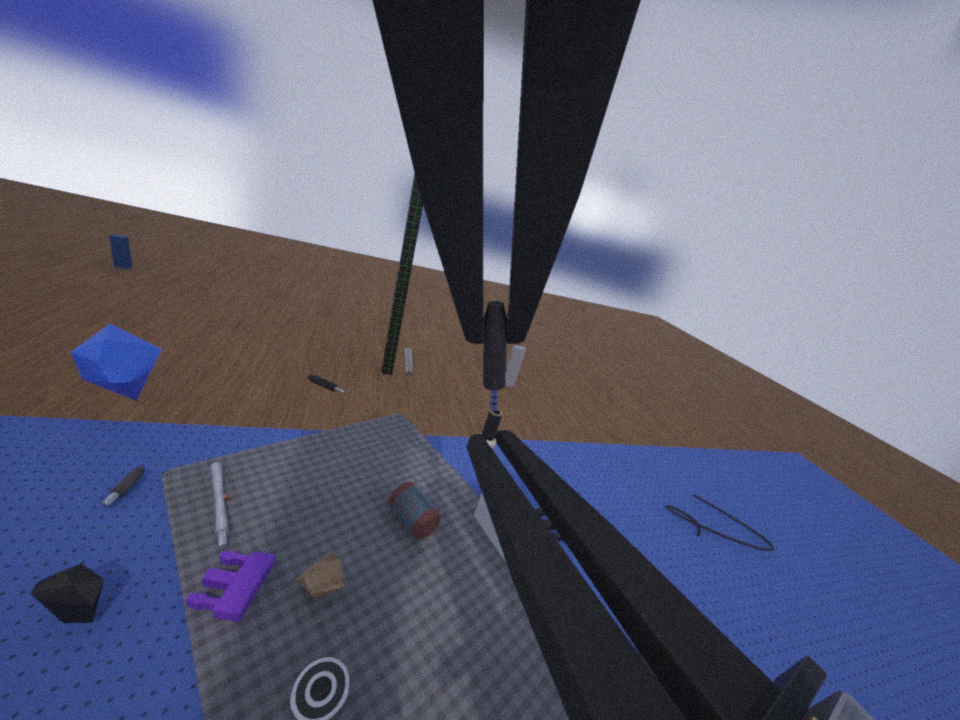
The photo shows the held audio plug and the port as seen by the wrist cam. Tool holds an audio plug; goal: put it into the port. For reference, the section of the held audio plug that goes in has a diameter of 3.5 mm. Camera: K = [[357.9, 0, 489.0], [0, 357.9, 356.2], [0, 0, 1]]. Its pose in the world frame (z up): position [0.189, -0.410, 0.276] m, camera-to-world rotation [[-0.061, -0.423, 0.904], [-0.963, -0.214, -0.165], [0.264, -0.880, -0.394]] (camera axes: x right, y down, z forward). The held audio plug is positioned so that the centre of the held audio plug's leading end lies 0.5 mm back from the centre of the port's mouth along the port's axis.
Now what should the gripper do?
Tilt the audio plug's tail end 14.7° right and 4.1° to the far side, pivoting on its tip. Shift the audio plug 1.4 mm right. Then push it straight in.
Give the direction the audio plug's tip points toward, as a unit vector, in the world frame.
[0.01, -0.26, -0.97]
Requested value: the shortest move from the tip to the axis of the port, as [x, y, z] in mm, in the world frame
[-0.4, -1.3, 0.0]
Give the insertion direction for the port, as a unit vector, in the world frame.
[0.01, 0.01, -1.00]
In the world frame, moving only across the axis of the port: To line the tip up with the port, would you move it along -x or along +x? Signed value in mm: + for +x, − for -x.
-0.4
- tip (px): (493, 410)
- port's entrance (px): (496, 411)
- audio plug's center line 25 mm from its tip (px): (494, 363)
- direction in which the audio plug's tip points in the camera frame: [-0.01, 0.90, 0.43]
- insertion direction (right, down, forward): [-0.27, 0.88, 0.40]
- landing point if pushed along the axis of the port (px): (493, 410)
